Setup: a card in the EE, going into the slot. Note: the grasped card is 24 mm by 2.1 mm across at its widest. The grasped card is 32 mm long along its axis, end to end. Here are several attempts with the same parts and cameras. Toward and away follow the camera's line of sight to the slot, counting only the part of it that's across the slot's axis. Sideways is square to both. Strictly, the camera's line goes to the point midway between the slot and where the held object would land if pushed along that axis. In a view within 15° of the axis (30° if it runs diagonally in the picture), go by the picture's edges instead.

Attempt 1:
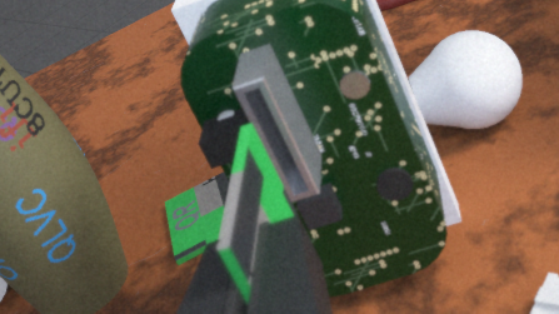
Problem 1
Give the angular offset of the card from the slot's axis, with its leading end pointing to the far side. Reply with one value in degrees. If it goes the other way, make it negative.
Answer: 0
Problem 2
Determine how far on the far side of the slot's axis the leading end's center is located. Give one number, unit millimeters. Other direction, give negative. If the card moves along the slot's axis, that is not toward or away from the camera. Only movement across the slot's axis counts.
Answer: 0.0
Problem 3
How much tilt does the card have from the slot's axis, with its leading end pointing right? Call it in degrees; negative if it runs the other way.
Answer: 0
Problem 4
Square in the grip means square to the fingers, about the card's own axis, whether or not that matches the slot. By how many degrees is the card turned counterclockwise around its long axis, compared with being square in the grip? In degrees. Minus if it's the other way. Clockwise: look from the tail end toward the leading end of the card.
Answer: 0
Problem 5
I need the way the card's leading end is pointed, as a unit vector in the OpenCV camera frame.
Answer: [-0.01, -0.39, 0.92]

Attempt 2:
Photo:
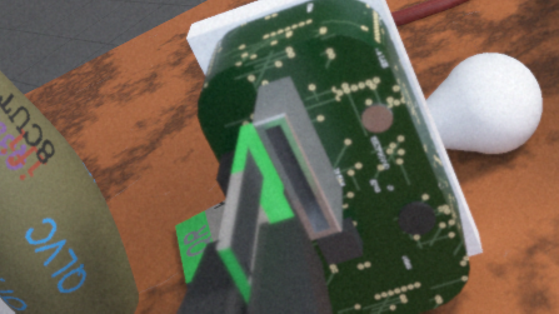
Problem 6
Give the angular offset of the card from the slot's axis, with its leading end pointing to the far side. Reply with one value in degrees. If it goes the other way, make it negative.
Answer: 0
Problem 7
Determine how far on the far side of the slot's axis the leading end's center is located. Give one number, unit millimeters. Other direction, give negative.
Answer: -2.8
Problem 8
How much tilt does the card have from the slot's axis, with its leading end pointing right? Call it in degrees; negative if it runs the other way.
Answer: 0
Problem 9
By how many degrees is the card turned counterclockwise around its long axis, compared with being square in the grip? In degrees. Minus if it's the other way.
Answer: 0
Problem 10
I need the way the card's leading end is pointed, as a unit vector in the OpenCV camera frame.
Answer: [-0.01, -0.39, 0.92]

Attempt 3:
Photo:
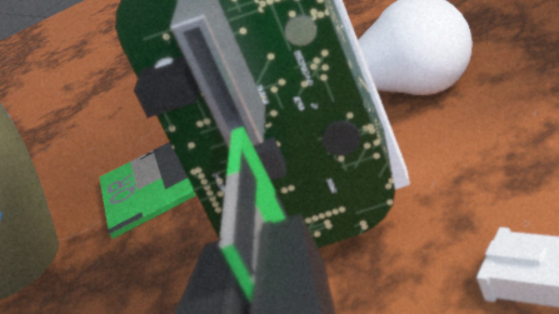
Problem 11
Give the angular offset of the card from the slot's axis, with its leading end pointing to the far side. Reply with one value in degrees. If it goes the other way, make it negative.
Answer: 1
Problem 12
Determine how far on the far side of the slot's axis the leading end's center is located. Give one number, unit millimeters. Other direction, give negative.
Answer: 14.2
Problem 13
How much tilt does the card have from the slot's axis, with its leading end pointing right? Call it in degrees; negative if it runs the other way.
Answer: 0
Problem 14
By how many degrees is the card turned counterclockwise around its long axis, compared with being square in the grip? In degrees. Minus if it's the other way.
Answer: 0
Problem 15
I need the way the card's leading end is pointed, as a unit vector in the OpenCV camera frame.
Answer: [-0.08, -0.35, 0.93]

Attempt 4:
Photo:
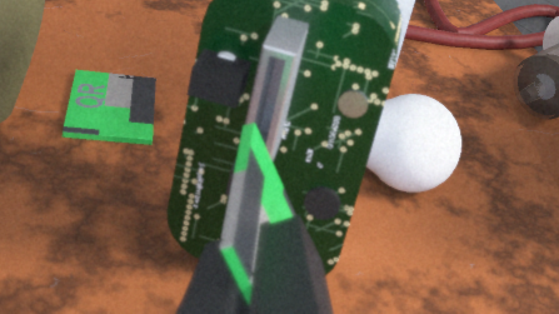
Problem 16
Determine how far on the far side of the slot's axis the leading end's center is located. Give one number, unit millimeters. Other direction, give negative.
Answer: 4.2
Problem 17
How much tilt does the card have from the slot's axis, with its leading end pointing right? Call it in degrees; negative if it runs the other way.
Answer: -8
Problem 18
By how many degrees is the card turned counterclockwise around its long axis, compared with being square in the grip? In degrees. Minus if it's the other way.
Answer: -2
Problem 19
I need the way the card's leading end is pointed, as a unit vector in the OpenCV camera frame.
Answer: [-0.01, -0.39, 0.92]

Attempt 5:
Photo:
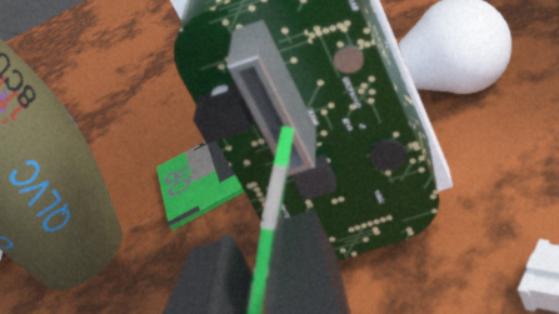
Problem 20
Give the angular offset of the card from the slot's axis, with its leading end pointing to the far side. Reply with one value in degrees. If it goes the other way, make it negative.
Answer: 10
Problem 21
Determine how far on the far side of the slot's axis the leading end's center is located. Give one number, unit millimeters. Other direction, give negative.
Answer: 4.7
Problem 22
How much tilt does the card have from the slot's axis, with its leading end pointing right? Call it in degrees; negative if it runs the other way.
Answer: 4
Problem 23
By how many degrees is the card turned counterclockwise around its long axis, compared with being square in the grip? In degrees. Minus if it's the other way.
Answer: -30
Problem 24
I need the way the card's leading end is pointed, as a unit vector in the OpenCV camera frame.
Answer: [0.02, -0.28, 0.96]
